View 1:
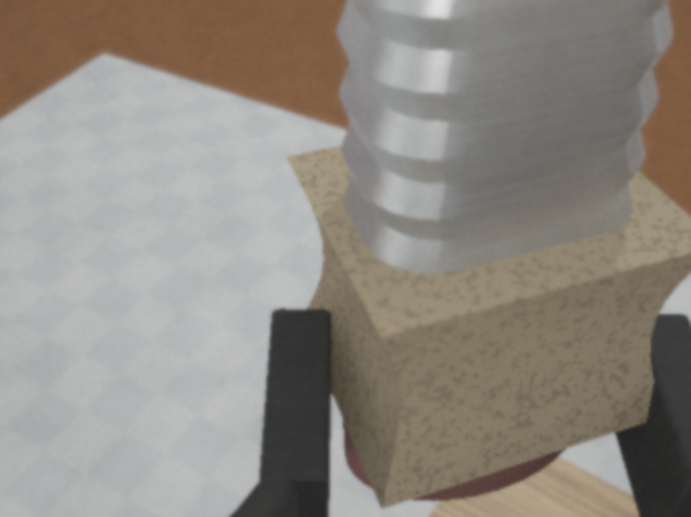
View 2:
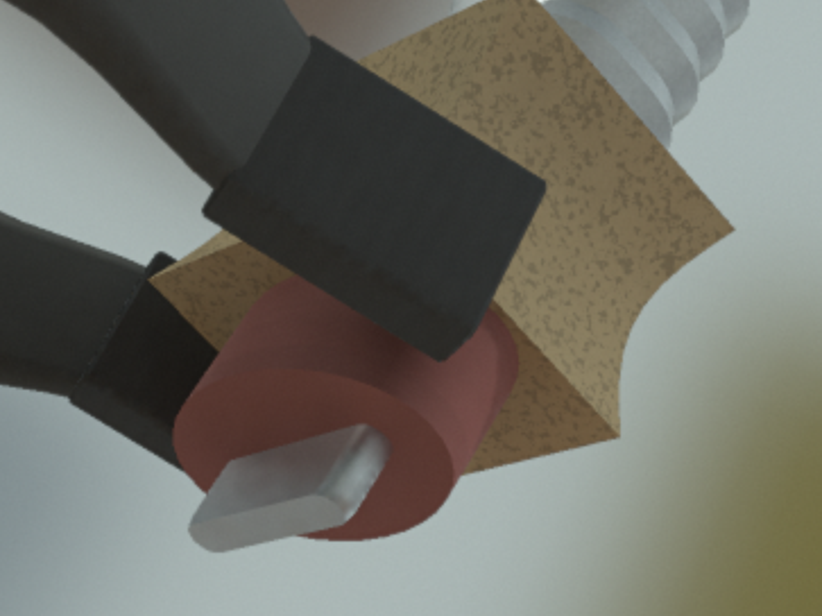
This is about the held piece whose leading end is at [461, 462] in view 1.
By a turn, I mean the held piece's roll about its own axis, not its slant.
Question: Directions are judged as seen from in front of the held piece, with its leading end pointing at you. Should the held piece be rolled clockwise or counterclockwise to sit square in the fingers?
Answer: Counterclockwise
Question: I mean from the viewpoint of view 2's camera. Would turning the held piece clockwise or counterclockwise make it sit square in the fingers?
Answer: Counterclockwise
